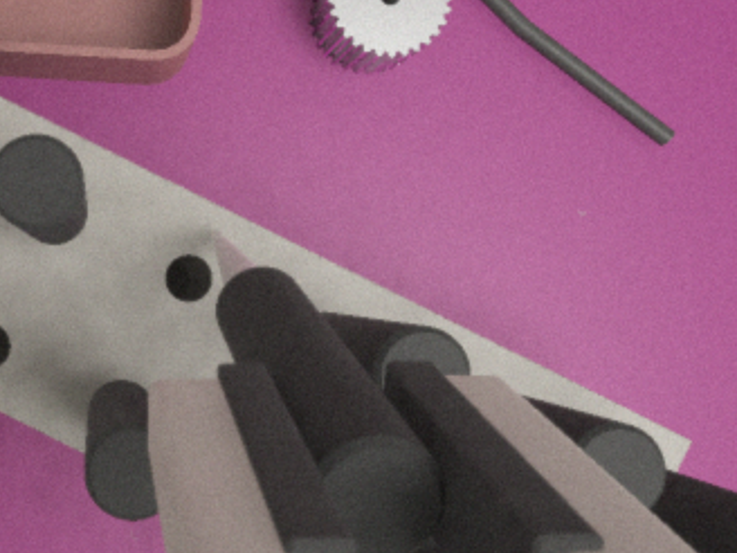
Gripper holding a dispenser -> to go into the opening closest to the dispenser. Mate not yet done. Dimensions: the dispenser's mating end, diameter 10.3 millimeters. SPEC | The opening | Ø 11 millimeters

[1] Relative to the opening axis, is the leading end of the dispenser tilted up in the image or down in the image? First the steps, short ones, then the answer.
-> Leading end at [215, 233]
50 mm back along its center line: [254, 299]
If it were straight, that would be at [249, 220]
The difference has a component of 79.6 px down in the image
At about 5.61 px/mm, that's 79.6 / 5.61 = 14.2 mm
Its back end leans asin(14.2 / 50) = 16° that way, so its leading end points up in the image
So: Up

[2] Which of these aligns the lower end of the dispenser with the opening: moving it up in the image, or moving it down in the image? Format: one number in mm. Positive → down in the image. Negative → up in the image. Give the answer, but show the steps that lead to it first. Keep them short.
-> Leading end at [215, 233], opening at [188, 278]
Gap along the axis ≈ 0.4 mm
Pushed straight in, it lands at [214, 233]
Its miss has a component of 44.9 px up in the image
Scale that way ≈ 4.36 px/mm
Offset = 44.9 / 4.36 = 10.3 mm
So: +10.3

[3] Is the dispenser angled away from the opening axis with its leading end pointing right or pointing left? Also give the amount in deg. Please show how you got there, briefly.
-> Leading end at [215, 233]
50 mm back along its center line: [254, 299]
If it were straight, that would be at [249, 220]
The difference has a component of 6.8 px right
At about 5.61 px/mm, that's 6.8 / 5.61 = 1.2 mm
Its back end leans asin(1.2 / 50) = 1° that way, so its leading end points left
So: 1° left

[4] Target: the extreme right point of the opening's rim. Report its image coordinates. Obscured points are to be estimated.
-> [212, 278]

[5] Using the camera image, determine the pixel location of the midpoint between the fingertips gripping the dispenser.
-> [321, 411]

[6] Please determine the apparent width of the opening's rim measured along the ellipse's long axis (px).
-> 48

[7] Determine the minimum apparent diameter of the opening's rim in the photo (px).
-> 47

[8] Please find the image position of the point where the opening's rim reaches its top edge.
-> [188, 254]

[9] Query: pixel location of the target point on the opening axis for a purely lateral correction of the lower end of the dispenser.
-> [188, 278]
